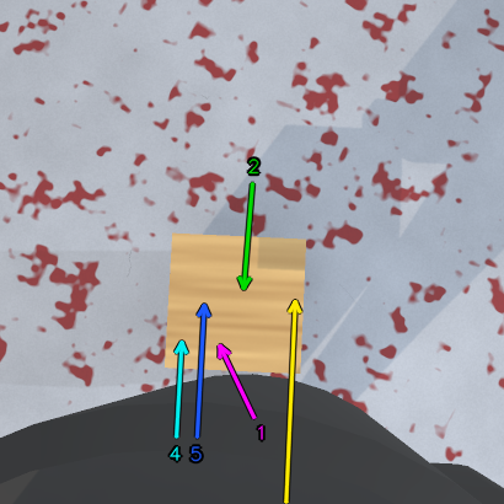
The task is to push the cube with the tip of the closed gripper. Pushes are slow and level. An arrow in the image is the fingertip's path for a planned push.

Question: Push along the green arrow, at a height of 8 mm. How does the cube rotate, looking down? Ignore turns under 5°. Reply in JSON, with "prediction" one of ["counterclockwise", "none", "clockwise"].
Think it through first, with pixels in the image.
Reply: The push goes from [252, 183] to [243, 288].
In the image, it goes mostly down.
The center of mass is at [240, 307].
The push's line passes through the center of mass.
Pushing down, through the center of mass, slides it with almost no turn.
Answer: {"prediction": "none"}
